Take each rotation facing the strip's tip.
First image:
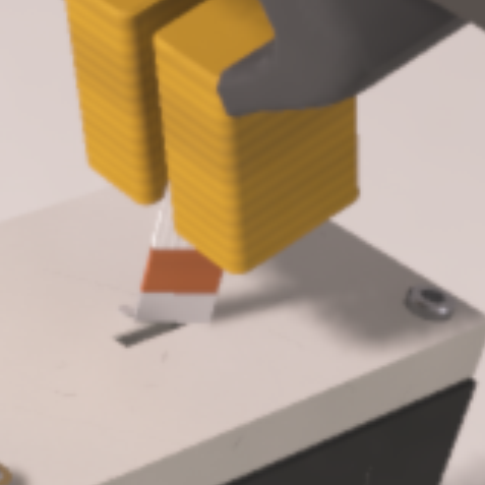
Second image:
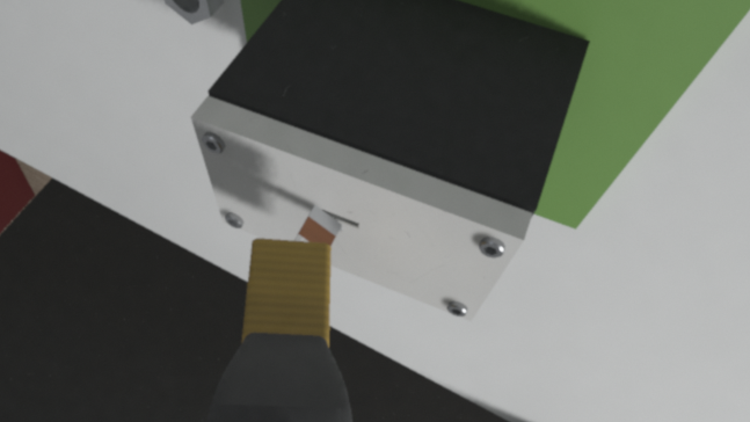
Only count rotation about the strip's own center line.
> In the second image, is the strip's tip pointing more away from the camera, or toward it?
away

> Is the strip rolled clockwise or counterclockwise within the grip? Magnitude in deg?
counterclockwise, 24 degrees

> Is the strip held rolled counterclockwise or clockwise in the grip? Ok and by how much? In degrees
counterclockwise, 24 degrees
